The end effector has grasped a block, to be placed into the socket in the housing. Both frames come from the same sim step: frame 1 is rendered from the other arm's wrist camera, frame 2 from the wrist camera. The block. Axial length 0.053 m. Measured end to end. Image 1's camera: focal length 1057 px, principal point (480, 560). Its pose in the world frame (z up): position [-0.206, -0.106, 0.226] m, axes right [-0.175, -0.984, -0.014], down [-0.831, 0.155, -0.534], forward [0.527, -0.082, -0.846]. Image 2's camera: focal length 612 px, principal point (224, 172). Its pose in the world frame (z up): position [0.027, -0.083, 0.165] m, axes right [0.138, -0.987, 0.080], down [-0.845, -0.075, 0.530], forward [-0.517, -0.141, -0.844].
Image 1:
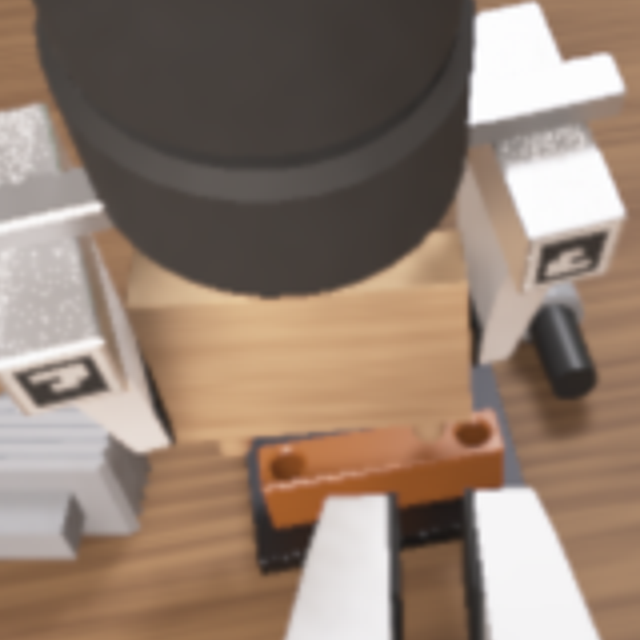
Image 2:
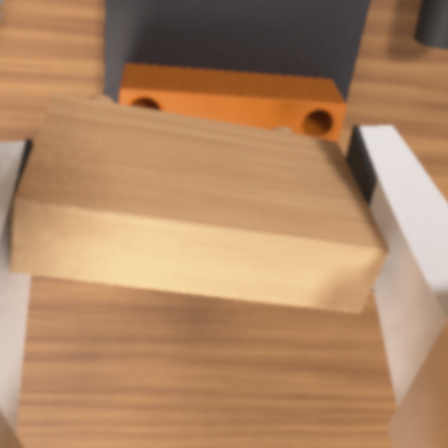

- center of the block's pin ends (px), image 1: (332, 437)
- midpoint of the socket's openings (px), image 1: (380, 447)
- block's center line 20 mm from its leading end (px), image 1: (320, 381)
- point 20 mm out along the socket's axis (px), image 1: (372, 393)
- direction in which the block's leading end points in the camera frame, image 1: [0.01, 0.53, 0.85]
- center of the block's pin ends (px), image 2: (192, 124)
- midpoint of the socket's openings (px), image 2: (233, 119)
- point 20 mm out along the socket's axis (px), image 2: (241, 158)
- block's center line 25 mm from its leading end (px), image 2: (196, 177)
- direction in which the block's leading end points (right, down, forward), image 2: [-0.08, -0.53, 0.84]
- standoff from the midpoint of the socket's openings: 5.7 mm
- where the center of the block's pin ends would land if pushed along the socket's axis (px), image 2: (191, 113)
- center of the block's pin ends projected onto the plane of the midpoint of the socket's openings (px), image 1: (335, 452)

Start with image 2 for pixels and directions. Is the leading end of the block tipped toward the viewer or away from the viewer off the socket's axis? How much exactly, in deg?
0°

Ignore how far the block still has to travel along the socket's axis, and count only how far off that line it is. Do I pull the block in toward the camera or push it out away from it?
Push it out away from the camera, 3.3 mm.

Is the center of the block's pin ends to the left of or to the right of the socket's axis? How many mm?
10.4 mm left

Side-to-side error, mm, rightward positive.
-10.4 mm

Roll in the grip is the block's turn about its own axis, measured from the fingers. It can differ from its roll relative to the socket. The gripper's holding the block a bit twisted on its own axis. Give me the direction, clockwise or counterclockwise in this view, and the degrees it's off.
Clockwise, 13°

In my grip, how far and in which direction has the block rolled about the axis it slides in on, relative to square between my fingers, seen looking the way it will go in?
13° clockwise

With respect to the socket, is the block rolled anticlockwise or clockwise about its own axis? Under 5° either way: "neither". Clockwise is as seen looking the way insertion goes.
clockwise

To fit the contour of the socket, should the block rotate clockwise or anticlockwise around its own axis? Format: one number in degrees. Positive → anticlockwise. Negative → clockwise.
7
